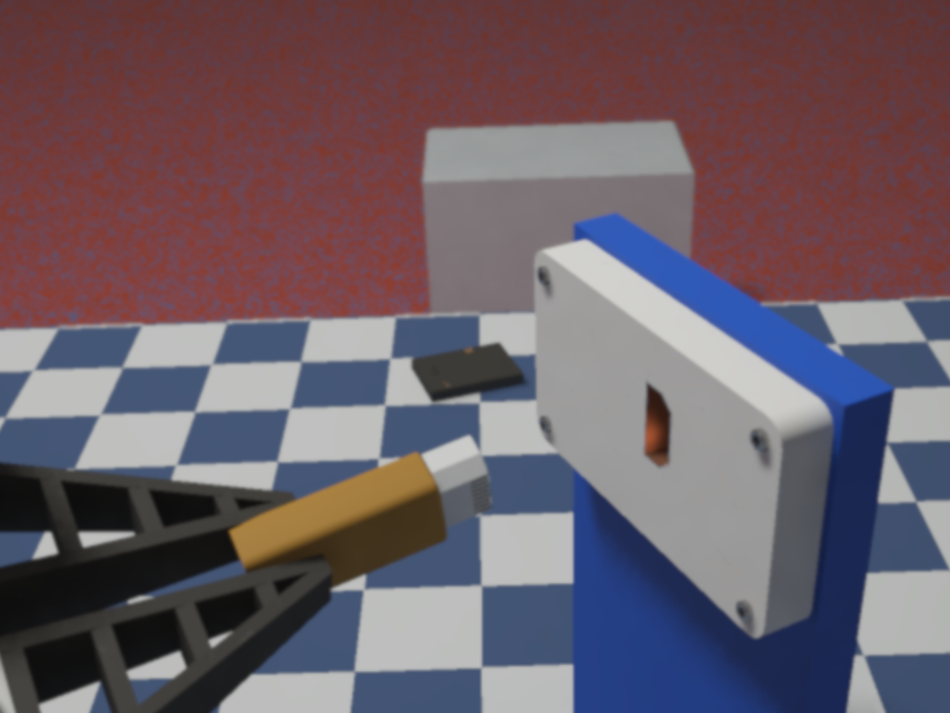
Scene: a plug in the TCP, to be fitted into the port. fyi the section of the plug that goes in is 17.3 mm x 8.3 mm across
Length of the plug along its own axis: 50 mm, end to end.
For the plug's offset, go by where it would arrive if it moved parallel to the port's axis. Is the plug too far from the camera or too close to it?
Too far from the camera, by 7.1 mm.
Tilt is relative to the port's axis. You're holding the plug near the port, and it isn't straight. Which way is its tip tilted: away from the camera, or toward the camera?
toward
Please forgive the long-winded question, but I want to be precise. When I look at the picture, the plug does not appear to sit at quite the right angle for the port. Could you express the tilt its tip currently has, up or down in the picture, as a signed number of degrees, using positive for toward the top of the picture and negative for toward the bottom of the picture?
+5°
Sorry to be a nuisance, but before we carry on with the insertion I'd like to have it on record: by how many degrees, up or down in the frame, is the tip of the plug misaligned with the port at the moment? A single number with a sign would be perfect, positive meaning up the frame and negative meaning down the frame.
+5°
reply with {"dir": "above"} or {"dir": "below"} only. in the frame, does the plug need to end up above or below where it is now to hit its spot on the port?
{"dir": "below"}
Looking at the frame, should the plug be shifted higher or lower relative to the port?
Lower
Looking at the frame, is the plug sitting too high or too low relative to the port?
Too high
